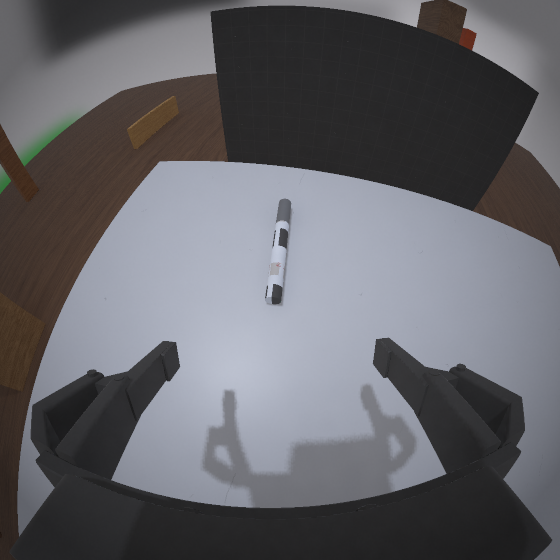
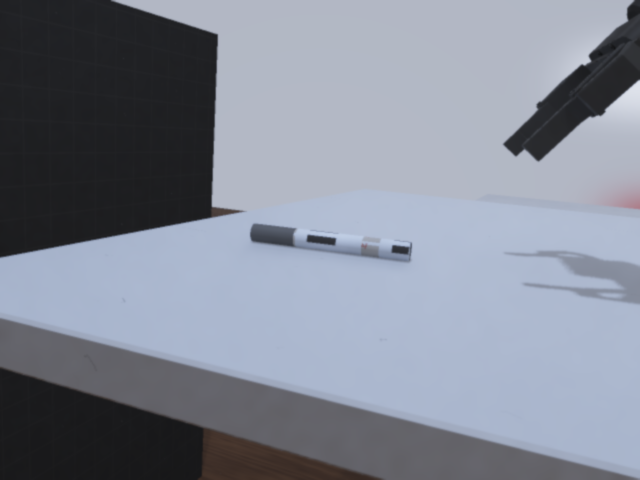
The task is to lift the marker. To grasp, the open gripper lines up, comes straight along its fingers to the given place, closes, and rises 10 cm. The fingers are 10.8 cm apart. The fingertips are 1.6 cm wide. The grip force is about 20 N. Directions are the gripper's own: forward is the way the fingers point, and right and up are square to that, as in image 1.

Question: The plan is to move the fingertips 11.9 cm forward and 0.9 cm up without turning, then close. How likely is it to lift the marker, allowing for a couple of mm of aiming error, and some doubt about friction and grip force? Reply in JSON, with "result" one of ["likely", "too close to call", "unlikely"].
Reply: {"result": "likely"}

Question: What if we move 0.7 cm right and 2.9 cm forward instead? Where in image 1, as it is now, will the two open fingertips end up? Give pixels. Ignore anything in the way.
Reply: [203, 336] and [367, 332]

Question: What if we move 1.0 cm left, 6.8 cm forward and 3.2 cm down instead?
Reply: [201, 353] and [329, 352]

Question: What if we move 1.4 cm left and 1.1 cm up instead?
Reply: [154, 335] and [352, 335]

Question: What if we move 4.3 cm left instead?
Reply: [117, 348] and [297, 356]
